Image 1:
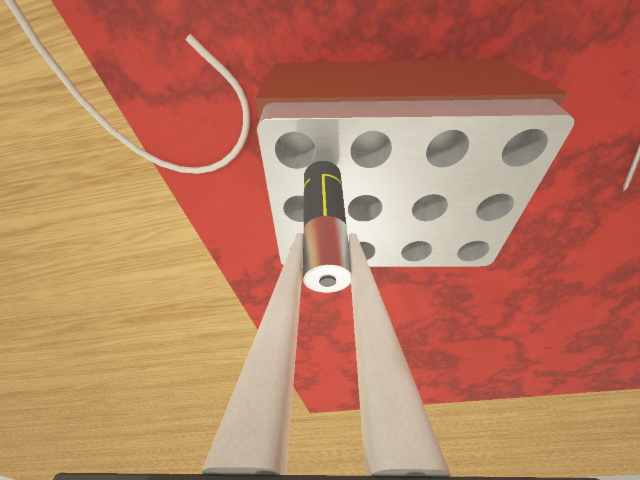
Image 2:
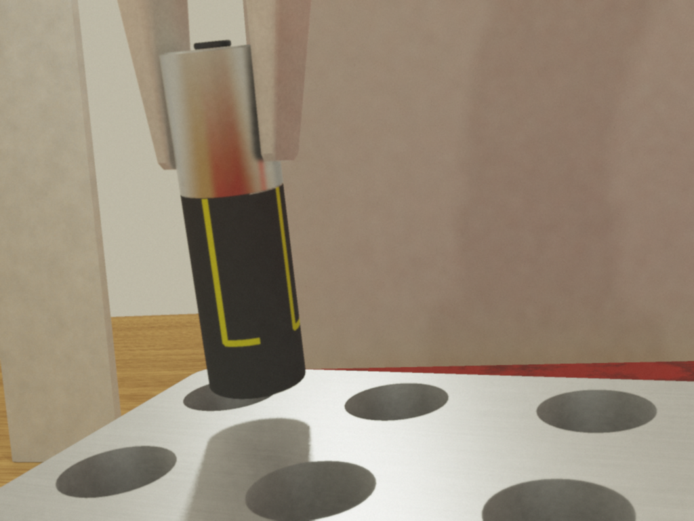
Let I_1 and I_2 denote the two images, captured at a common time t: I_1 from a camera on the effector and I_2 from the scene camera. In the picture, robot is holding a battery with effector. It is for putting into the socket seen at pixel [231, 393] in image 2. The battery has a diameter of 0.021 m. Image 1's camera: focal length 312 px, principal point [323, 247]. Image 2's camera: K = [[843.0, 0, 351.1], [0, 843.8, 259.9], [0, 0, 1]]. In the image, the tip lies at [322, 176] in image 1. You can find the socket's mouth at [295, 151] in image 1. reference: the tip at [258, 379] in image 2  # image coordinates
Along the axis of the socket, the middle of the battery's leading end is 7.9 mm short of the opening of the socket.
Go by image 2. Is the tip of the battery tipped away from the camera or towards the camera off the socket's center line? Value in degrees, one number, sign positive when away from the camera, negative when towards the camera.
4

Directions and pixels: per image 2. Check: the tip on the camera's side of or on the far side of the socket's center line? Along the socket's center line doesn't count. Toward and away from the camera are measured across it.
Camera's side

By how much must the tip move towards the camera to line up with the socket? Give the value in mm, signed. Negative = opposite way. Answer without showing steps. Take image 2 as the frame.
-18

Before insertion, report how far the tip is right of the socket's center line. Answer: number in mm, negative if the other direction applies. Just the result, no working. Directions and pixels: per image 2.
6

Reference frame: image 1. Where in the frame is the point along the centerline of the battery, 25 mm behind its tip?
[324, 206]

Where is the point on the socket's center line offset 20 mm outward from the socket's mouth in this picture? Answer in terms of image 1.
[292, 171]

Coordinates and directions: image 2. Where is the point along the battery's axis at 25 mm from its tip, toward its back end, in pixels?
[243, 269]

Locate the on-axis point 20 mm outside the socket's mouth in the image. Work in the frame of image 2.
[219, 311]

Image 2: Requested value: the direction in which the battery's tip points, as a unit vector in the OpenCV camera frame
[0.10, 0.96, 0.26]

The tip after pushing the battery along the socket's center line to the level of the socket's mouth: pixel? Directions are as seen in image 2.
[262, 414]

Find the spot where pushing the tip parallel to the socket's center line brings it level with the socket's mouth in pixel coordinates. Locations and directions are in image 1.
[322, 168]
